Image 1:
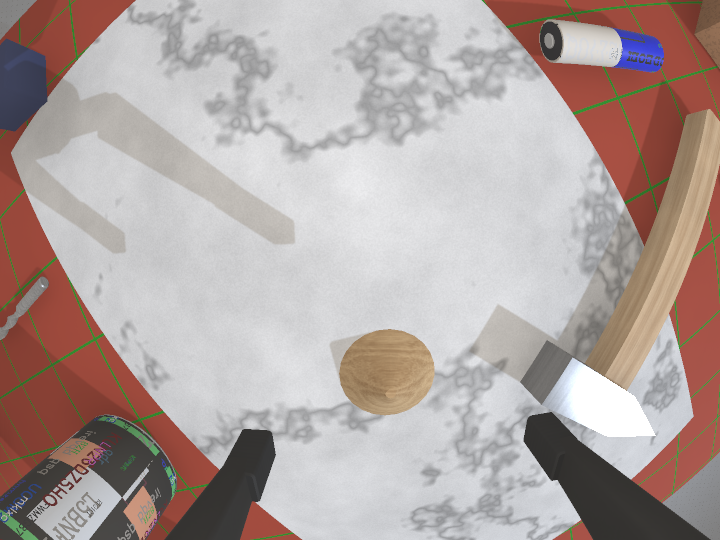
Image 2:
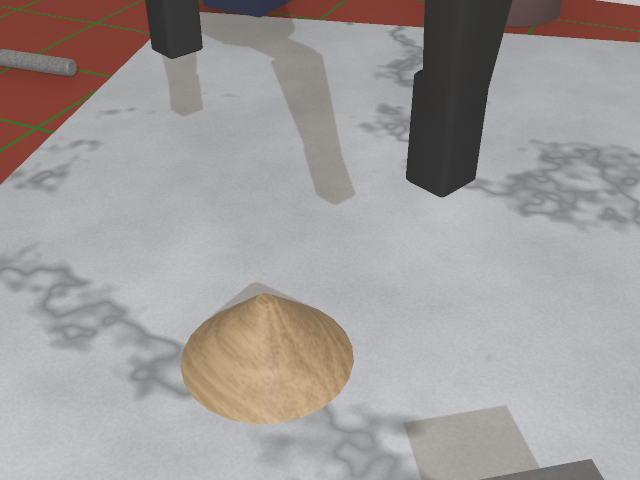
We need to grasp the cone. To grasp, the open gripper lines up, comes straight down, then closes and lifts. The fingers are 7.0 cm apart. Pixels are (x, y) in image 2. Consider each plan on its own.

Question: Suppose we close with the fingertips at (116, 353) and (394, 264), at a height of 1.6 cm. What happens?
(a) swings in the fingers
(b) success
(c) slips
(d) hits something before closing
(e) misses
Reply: c

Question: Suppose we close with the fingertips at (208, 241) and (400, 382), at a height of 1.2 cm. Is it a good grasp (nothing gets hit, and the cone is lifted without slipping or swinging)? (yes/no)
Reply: no
